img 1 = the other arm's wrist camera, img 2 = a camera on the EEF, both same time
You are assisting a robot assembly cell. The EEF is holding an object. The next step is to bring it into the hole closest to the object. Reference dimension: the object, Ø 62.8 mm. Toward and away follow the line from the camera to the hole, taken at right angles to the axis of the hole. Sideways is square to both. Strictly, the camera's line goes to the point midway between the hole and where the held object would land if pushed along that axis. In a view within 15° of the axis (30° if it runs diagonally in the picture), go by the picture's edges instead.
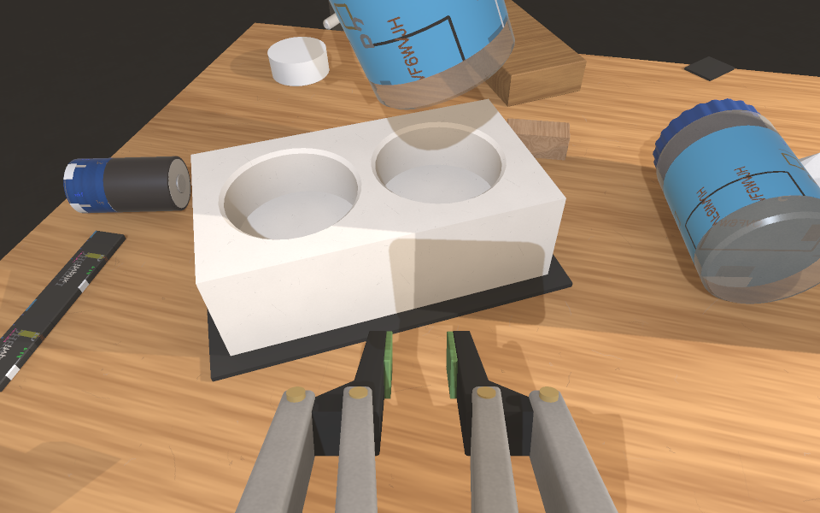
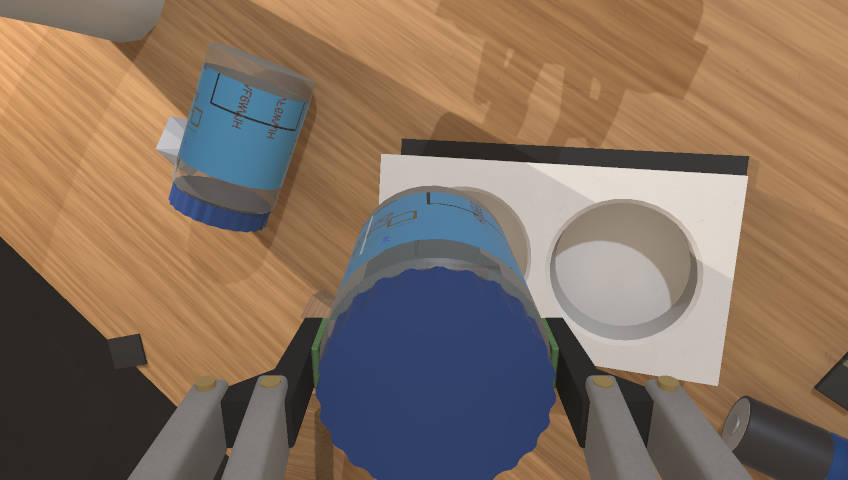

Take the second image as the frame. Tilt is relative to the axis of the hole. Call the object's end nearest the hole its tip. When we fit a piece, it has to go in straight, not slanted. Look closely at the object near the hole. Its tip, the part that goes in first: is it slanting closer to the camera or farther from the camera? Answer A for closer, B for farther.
B

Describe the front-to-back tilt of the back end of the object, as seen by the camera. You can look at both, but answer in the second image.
Leaning toward the camera

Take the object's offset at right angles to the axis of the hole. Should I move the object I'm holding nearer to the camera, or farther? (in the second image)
I should move it farther.

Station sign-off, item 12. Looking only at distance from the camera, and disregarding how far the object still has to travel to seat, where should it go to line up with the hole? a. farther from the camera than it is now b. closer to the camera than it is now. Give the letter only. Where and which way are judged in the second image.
a

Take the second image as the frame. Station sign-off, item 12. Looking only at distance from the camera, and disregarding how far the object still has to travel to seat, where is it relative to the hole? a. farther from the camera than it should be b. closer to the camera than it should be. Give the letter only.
b

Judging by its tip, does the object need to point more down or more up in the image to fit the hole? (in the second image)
down

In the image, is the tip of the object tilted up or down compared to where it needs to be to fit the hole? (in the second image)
up

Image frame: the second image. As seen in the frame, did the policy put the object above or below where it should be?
Above
